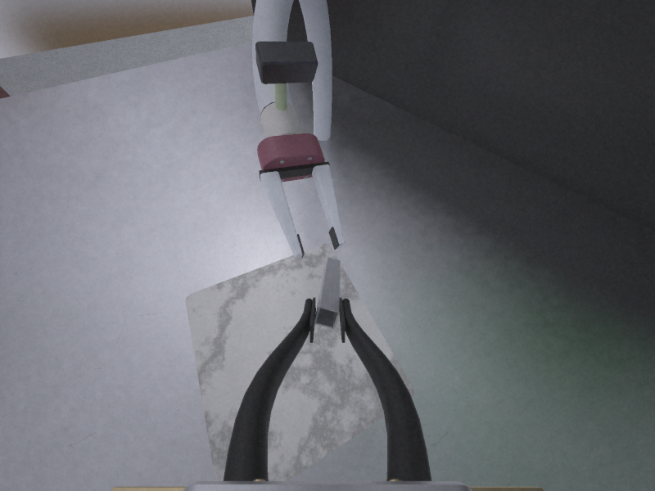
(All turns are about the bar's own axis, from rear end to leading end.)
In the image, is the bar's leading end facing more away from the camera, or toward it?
Away

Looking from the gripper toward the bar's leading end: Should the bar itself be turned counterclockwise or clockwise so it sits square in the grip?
Counterclockwise
